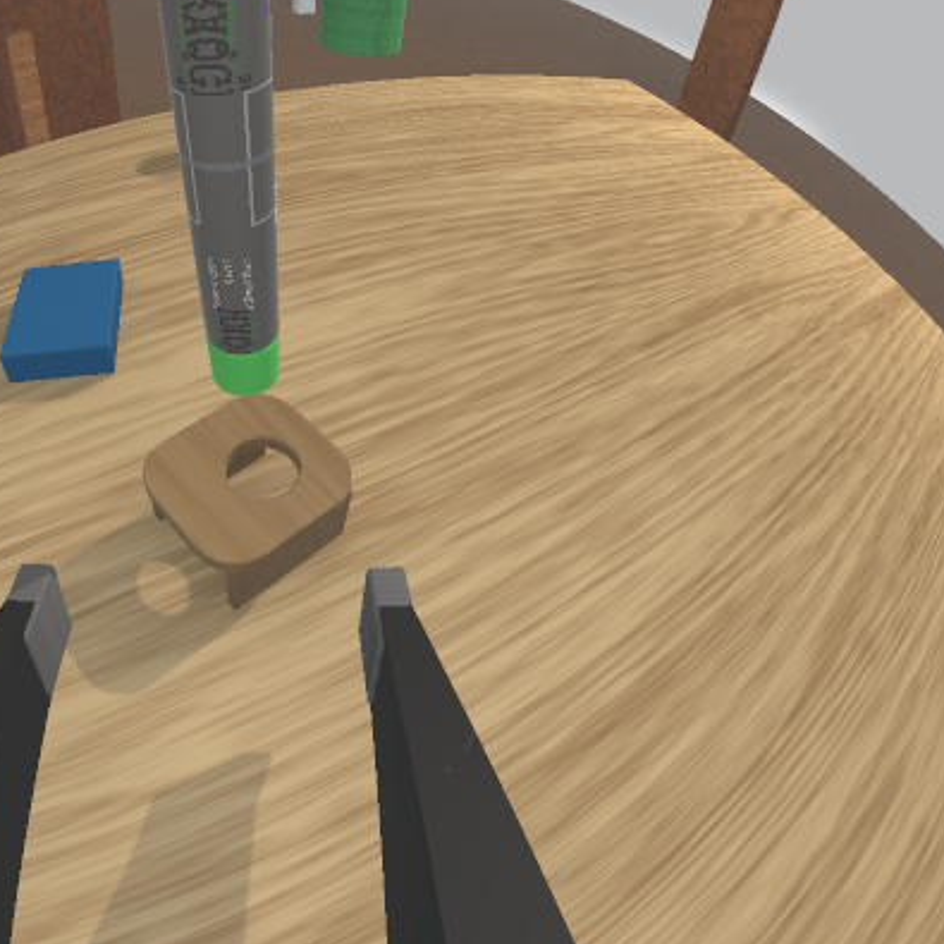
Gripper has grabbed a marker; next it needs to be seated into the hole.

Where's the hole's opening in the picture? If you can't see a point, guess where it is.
[262, 466]

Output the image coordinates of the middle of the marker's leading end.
[246, 372]

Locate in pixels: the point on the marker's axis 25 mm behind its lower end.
[238, 283]

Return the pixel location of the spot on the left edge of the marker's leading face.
[217, 373]

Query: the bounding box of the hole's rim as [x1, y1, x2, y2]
[225, 437, 299, 497]

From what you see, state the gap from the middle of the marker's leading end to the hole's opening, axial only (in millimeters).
27

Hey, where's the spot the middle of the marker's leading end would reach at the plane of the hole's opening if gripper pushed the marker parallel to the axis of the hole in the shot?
[247, 450]

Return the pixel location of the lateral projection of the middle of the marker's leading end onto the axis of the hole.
[263, 389]

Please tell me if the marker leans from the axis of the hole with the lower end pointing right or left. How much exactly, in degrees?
3 deg right

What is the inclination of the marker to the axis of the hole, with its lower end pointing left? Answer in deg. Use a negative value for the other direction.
-3

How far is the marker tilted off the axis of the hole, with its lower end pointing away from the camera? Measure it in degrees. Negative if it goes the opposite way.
5

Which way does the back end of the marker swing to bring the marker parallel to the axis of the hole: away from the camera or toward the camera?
away

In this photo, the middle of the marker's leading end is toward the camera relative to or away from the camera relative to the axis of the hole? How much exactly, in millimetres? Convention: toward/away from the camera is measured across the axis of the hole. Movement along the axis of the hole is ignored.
5 mm away

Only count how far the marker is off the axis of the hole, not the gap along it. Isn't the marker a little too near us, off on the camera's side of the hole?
No

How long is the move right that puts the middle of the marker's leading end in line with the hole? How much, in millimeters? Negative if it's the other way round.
4

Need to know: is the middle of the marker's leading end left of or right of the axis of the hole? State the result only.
left

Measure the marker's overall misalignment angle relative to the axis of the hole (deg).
6
